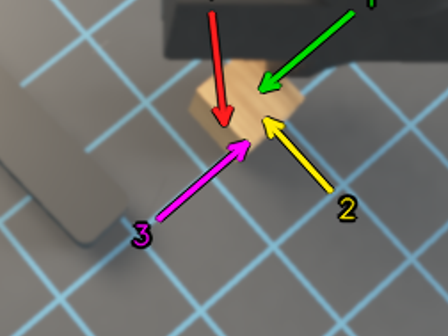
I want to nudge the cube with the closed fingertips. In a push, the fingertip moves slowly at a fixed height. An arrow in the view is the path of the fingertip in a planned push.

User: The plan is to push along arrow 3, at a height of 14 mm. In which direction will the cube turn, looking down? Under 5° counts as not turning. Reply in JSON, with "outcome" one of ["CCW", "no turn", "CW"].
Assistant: {"outcome": "CCW"}
